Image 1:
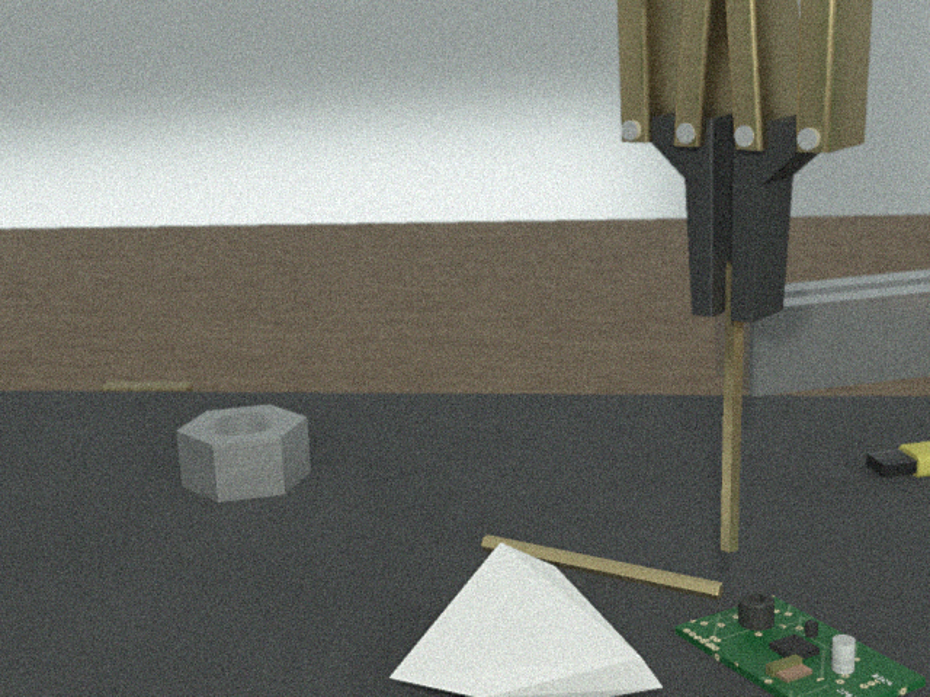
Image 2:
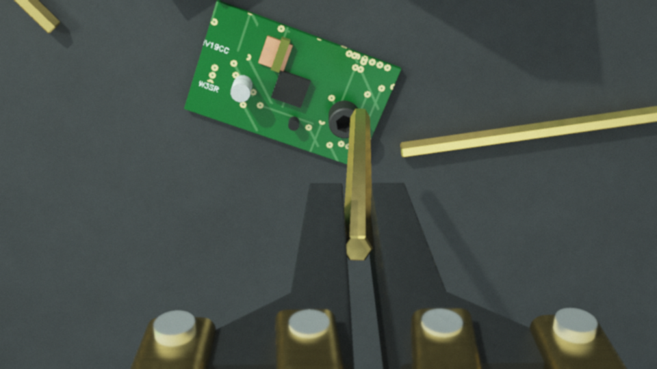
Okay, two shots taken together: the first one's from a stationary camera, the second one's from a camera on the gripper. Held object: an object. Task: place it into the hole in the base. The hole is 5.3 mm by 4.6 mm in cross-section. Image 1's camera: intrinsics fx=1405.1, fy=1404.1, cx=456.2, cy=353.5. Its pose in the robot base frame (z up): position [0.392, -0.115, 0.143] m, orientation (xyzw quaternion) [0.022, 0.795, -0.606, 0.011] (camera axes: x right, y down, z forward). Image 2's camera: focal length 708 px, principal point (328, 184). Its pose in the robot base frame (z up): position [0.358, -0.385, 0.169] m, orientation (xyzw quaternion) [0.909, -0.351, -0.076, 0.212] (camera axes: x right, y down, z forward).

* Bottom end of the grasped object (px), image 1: (729, 548)
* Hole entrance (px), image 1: (756, 598)
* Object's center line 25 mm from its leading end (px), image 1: (731, 457)
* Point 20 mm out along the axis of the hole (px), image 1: (757, 525)
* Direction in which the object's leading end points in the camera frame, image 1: [0.05, 0.93, 0.36]
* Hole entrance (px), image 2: (344, 123)
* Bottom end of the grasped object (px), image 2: (360, 116)
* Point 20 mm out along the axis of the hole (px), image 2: (347, 152)
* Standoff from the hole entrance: 15.8 mm
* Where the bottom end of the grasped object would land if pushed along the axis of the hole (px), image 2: (357, 96)
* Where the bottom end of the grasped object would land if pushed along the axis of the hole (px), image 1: (728, 606)

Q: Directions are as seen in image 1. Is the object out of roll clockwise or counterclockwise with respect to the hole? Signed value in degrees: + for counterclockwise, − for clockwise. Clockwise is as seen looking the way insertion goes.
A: 21

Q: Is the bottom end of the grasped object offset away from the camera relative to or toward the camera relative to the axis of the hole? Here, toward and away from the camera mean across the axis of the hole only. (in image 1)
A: Toward

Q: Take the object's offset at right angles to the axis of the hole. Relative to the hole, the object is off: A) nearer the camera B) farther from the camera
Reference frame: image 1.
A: A

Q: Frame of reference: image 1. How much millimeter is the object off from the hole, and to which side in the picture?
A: 6.9 mm to the left

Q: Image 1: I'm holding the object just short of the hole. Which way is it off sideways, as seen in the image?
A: Left.

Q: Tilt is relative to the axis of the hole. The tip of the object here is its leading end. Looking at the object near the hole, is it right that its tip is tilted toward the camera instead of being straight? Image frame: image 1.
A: No

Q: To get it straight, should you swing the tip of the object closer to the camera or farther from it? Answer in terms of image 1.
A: closer

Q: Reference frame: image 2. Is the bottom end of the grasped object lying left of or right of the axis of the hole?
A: Right

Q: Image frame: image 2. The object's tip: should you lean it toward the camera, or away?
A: toward

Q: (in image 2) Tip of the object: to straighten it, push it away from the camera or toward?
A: Toward
